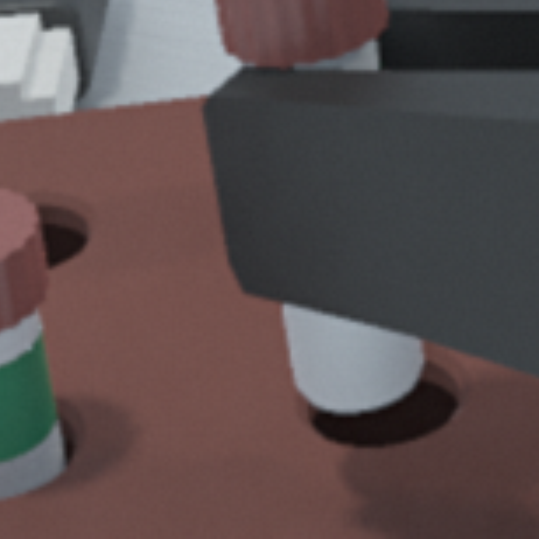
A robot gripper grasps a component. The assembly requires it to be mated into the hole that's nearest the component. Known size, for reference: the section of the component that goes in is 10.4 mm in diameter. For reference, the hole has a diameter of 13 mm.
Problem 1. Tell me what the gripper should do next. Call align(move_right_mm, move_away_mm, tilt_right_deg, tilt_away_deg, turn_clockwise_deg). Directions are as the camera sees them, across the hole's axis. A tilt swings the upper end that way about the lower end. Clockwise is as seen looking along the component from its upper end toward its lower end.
align(1.6, 9.6, 2, -4, 0)
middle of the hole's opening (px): (382, 393)
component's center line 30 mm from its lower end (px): (306, 40)
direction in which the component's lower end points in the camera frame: [0.12, 0.94, 0.31]
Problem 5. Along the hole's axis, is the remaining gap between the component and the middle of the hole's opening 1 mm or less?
no
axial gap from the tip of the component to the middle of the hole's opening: 8.5 mm
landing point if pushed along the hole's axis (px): (371, 465)
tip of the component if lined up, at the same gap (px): (372, 308)
